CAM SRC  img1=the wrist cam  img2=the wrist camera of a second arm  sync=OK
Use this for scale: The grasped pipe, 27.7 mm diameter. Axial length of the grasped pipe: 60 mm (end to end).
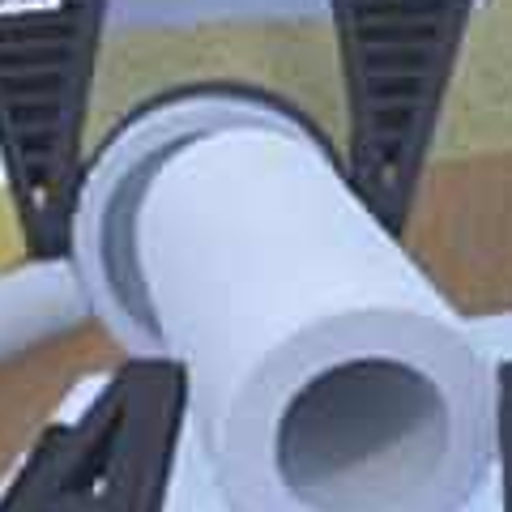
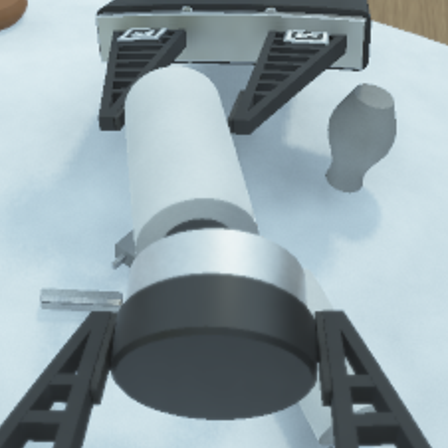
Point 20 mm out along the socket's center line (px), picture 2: [219, 212]

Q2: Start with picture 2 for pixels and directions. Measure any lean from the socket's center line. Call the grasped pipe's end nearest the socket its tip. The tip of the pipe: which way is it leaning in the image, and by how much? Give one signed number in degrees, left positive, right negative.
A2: -10°
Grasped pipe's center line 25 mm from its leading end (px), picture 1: [282, 301]

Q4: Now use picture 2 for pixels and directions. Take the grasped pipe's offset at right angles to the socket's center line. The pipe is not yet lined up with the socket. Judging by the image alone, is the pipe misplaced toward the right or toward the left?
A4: Toward the left
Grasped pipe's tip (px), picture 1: [242, 231]
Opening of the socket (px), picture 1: [212, 244]
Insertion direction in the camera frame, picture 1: [-0.05, -0.34, 0.94]
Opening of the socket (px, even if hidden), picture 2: [217, 283]
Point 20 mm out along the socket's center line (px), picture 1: [207, 277]

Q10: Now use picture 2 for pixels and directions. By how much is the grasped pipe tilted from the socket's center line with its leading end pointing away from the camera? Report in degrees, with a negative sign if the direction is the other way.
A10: -9

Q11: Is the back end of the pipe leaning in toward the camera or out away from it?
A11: away
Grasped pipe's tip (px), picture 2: [197, 246]
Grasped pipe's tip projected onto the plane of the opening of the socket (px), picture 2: [196, 275]
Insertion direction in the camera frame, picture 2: [-0.03, 0.88, -0.47]
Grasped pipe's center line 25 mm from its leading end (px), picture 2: [185, 178]
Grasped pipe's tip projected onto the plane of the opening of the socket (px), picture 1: [242, 220]

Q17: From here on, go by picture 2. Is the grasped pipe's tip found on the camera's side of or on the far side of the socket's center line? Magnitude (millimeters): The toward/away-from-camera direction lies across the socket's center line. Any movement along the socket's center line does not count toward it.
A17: 2.5 mm to the camera's side

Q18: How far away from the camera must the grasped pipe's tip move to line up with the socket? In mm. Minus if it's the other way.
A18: 2.5

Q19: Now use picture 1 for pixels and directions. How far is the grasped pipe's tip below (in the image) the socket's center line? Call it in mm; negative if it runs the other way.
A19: -3.2

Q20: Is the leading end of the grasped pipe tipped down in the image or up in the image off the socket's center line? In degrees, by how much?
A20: 8° up

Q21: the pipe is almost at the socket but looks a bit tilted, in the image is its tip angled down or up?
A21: its tip is angled up.
